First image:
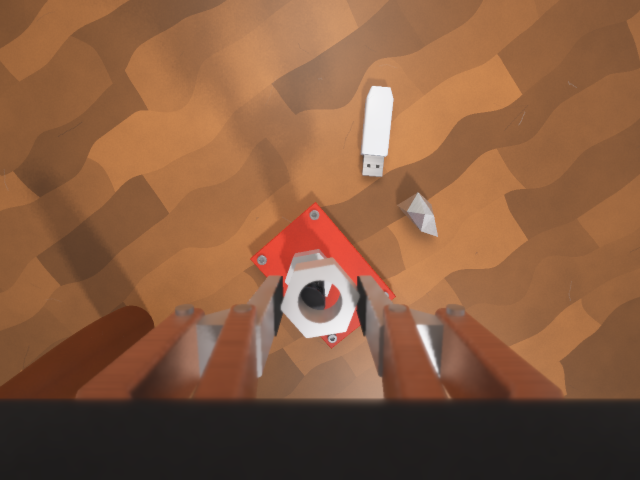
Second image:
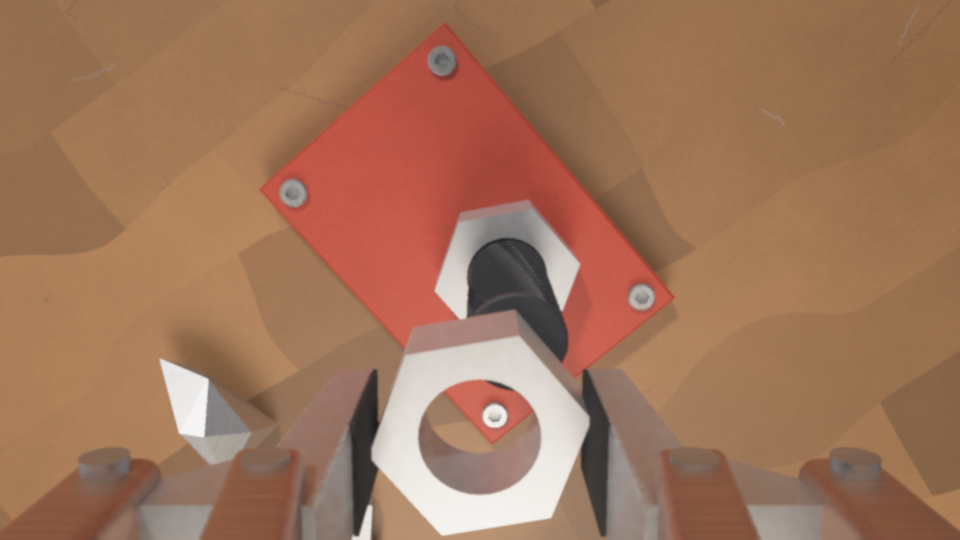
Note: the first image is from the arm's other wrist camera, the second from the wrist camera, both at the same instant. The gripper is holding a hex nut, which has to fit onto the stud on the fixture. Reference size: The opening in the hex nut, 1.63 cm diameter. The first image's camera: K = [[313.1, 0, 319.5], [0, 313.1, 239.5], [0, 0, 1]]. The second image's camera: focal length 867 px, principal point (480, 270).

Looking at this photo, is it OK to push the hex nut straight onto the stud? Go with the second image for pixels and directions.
Not yet. Shift the hex nut 0.006 m to the right and 0.007 m toward the viewer. Then guide it straight on.
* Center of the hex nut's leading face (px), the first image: (320, 290)
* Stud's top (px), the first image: (307, 304)
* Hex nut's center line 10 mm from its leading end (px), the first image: (320, 298)
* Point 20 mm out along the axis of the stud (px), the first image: (304, 323)
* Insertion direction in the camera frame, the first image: [0.00, -0.14, 0.99]
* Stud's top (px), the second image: (516, 343)
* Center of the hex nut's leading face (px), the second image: (479, 401)
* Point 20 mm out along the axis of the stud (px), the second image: (523, 389)
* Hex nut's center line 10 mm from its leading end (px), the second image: (479, 427)
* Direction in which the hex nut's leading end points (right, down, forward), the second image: [0.00, -0.21, 0.98]
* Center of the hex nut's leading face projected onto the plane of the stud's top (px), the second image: (479, 390)
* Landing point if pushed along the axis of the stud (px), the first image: (320, 287)
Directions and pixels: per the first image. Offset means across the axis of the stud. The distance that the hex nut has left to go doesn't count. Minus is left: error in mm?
5 mm
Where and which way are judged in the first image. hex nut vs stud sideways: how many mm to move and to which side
5 mm, left
